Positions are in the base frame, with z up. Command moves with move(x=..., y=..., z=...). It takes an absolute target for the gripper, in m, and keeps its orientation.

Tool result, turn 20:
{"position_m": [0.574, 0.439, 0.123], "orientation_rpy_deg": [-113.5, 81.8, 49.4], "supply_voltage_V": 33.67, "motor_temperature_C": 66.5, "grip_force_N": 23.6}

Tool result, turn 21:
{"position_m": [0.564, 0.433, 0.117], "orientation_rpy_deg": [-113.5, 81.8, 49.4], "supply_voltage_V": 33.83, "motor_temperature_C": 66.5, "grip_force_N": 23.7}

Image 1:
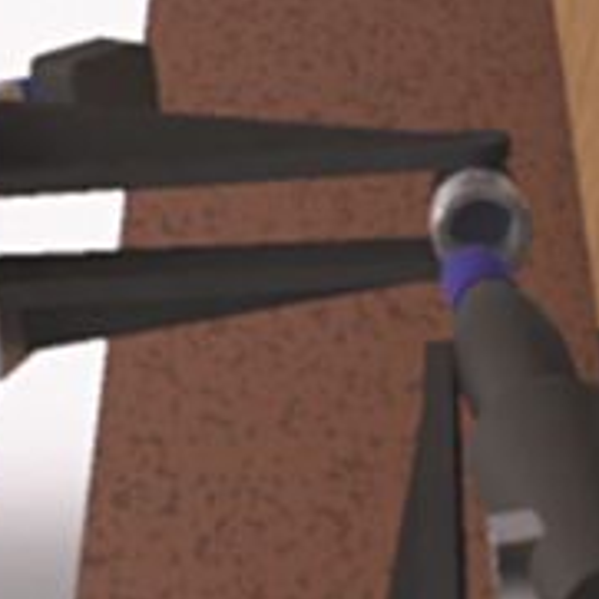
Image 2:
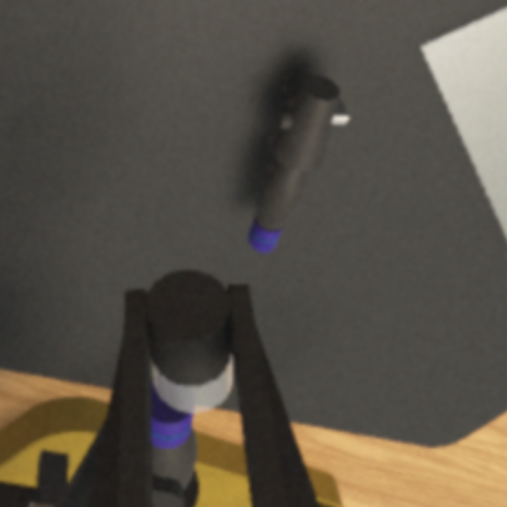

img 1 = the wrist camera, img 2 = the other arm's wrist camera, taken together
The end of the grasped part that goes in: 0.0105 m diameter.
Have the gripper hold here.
move(x=0.564, y=0.433, z=0.117)
